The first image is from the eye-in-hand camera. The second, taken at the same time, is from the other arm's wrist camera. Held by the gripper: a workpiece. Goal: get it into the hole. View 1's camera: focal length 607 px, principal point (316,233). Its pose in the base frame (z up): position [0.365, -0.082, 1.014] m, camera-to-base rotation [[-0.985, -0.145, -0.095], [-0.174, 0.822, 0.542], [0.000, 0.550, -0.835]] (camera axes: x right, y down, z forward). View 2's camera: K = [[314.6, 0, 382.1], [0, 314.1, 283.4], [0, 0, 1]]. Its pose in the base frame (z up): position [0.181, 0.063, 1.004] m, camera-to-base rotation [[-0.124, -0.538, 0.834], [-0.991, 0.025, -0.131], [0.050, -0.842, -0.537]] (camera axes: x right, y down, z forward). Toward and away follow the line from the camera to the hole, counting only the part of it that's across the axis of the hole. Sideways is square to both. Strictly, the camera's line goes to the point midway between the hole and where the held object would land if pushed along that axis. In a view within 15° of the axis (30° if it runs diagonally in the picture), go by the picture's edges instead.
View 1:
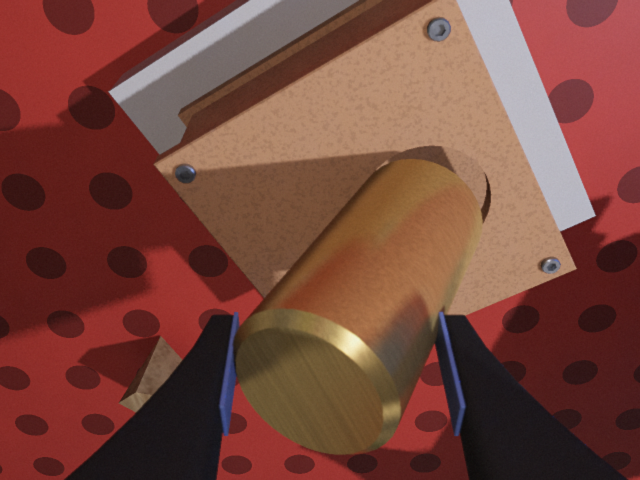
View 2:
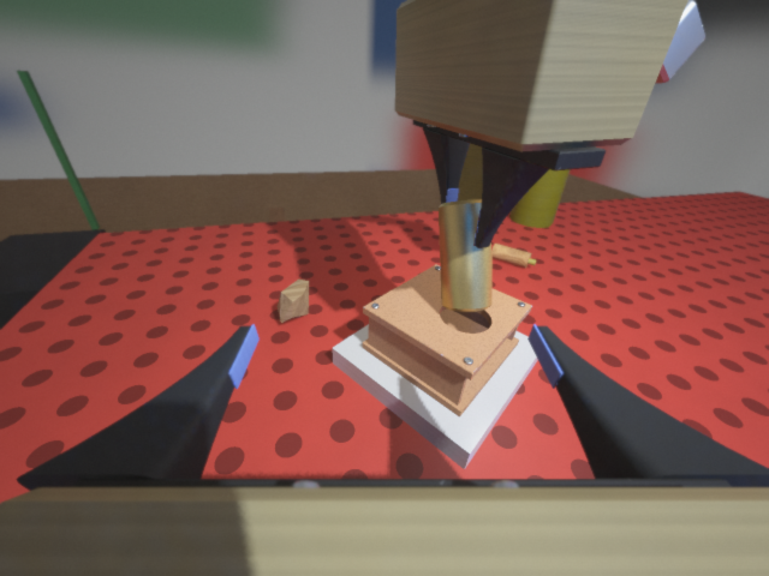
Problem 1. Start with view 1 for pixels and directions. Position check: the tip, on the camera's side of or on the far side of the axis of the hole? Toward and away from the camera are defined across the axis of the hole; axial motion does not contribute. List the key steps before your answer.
View 1: tip at (420,214), hole at (425,204)
View 2: tip at (466,306), hole at (465,316)
Let g be the gap along the axis, d the offset away from view 1's camera, and s the offset to the right in view 1
s ≈ -1.8 mm
In view 1 it looks 1.8 mm out along the axis: 0.53 g + 0.85 d + 0.01 s = 1.8
In view 2 it looks 5.8 mm out along the axis: 0.81 g - 0.49 d - 0.33 s = 5.8
Solving: g = 5.6 mm, d = -1.4 mm
Final answer: camera's side

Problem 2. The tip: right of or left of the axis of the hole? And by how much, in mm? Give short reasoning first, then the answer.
Tip at (420,214), hole at (425,204)
Gap along the axis ≈ 5.6 mm
Pushed straight in, it lands at (417,202)
Its miss has a component of 7.5 px left
Scale that way ≈ 4.16 px/mm
Offset = 7.5 / 4.16 = 1.8 mm
Final answer: 1.8 mm left

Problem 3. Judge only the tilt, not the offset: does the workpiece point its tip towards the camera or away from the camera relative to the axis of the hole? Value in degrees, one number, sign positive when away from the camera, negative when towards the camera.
10

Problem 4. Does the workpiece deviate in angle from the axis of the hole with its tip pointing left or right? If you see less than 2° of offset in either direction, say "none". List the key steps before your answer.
Tip at (420,214)
50 mm back along its center line: (336,346)
If it were straight, that would be at (462,370)
The difference has a component of 115.3 px left
At about 5.87 px/mm, that's 115.3 / 5.87 = 19.6 mm
Its back end leans asin(19.6 / 50) = 23° that way, so its tip points right
Final answer: right
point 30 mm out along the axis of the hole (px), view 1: (447,280)
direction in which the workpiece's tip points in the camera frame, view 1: [0.42, -0.48, 0.77]
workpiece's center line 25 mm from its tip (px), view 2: (465,265)
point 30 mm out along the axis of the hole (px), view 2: (475,274)
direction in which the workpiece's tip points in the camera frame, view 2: [0.06, 0.99, 0.14]
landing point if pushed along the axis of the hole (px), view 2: (464,313)

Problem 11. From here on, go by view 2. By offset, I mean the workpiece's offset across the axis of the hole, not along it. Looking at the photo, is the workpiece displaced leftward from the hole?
Yes

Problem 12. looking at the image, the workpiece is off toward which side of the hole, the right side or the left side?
the left side
